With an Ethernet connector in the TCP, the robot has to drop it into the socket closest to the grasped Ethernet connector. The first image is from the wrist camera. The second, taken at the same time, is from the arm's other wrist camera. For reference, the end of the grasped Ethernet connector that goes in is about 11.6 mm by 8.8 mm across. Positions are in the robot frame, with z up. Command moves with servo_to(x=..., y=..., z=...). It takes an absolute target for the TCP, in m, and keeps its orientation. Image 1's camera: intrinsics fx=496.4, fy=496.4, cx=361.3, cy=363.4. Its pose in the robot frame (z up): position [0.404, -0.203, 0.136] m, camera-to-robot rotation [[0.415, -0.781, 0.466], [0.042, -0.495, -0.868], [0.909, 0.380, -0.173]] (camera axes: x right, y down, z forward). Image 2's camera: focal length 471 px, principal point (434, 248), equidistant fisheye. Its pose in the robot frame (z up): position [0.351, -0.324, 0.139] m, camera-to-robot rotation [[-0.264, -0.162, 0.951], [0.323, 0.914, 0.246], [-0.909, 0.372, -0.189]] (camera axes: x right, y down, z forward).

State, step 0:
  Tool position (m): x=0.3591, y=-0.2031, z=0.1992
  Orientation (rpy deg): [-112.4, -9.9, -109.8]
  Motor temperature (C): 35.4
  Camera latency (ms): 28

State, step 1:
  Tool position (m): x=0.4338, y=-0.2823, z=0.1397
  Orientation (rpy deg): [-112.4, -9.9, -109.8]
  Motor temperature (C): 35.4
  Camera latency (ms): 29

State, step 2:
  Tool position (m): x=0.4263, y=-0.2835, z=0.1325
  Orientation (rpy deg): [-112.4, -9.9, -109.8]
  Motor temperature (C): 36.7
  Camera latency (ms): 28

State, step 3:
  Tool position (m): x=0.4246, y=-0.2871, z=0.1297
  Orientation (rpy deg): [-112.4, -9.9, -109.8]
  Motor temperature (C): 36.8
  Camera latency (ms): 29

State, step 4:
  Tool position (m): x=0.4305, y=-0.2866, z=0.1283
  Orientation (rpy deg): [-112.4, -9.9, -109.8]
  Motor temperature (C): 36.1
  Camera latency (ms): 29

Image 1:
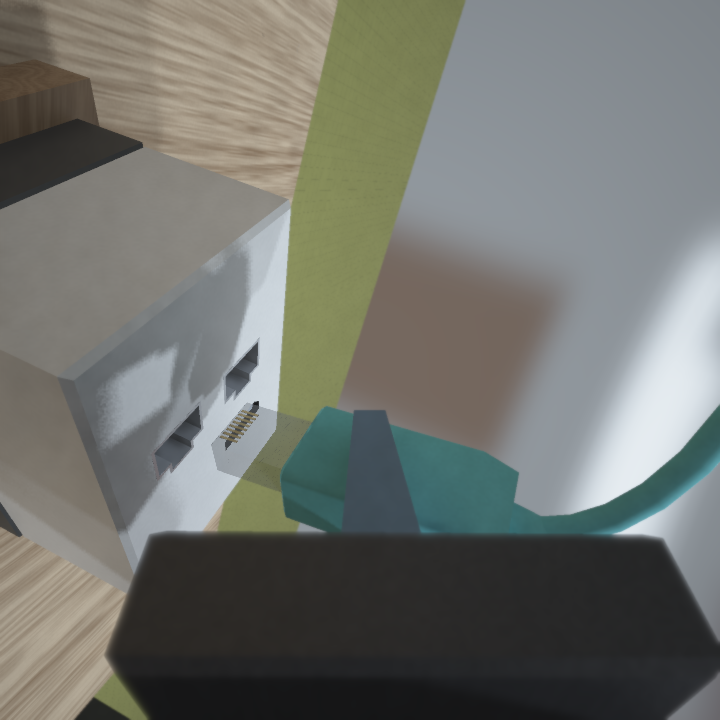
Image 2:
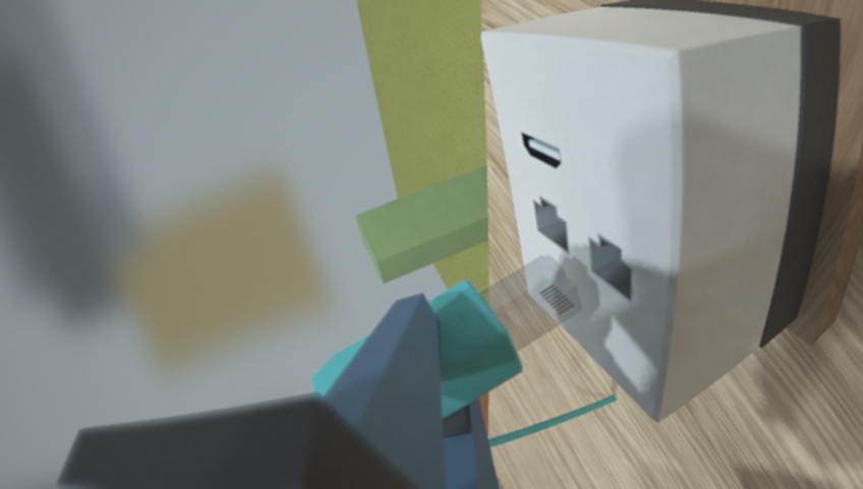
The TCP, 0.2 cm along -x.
servo_to(x=0.4285, y=-0.2866, z=0.1283)
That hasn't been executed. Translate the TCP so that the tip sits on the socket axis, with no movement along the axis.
servo_to(x=0.4256, y=-0.2866, z=0.1283)
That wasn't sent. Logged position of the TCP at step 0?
x=0.3591, y=-0.2031, z=0.1992
